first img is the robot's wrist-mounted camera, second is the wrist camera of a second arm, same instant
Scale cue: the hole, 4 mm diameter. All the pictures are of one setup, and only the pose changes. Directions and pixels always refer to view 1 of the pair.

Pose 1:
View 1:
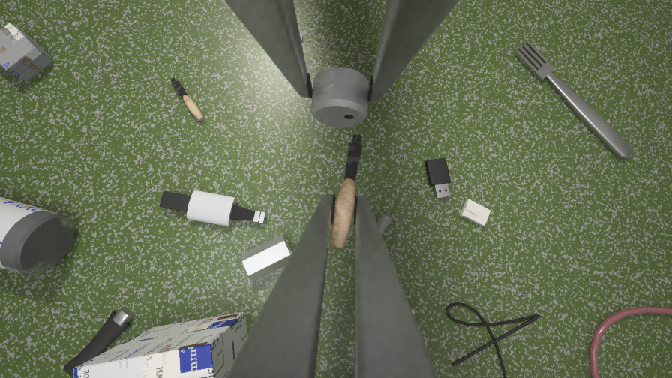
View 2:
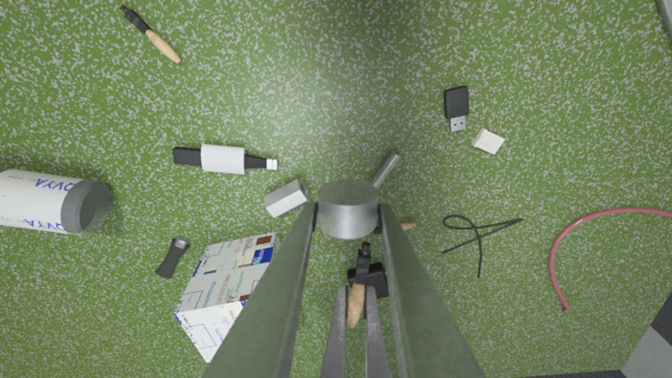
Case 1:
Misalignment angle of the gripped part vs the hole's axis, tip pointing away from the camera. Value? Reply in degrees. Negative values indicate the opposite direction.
3

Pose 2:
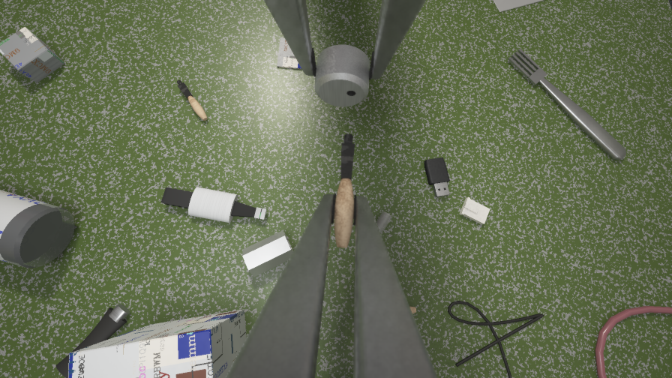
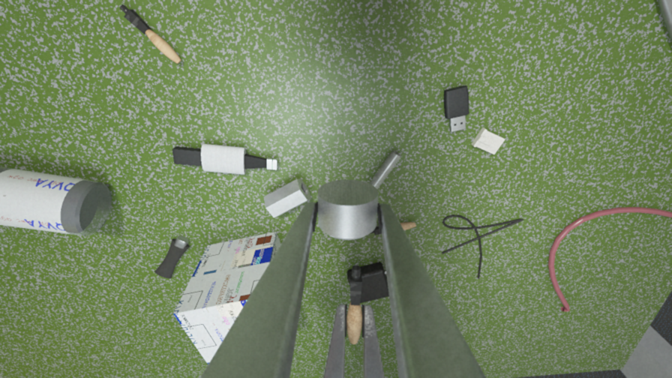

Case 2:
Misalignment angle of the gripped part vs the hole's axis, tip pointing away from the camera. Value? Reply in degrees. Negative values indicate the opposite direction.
0

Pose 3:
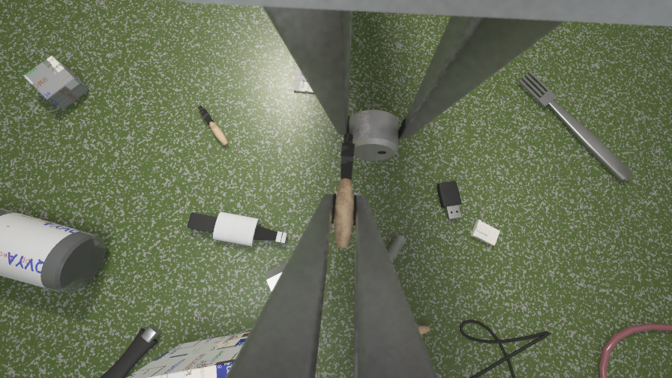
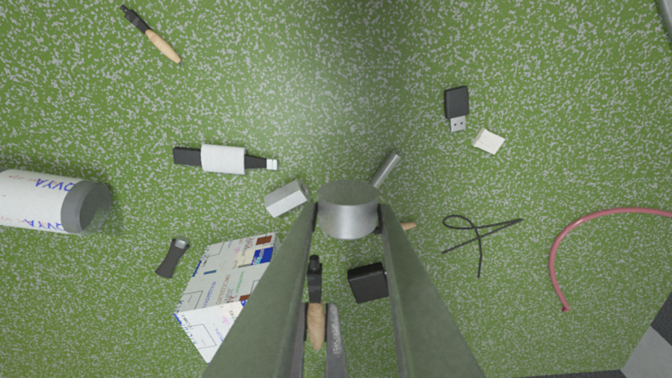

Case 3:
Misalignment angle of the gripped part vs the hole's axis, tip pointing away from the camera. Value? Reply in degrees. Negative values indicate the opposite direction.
0
